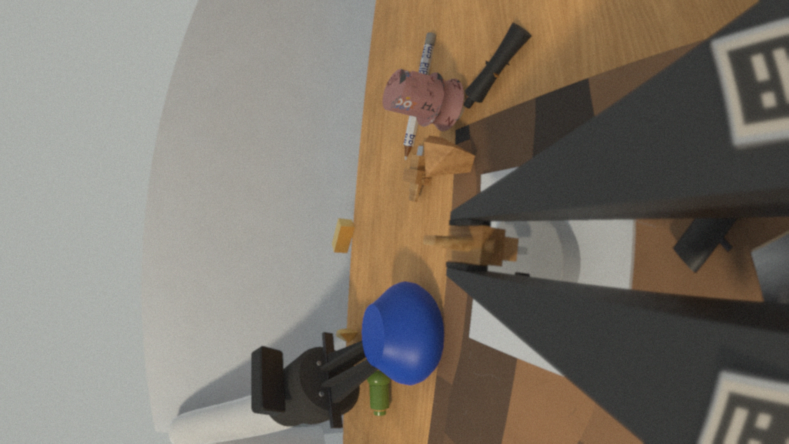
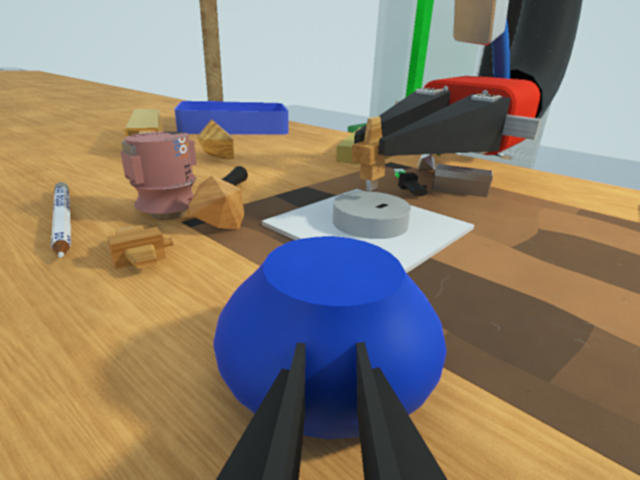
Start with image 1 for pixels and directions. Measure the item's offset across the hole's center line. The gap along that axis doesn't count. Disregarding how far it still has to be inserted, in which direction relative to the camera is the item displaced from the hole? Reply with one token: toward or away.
toward
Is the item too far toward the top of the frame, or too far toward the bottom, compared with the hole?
Too far toward the top
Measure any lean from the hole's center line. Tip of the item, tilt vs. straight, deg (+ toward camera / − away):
3°
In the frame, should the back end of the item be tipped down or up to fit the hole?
down
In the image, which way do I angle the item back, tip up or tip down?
Tip up
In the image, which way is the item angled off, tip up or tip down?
Tip down
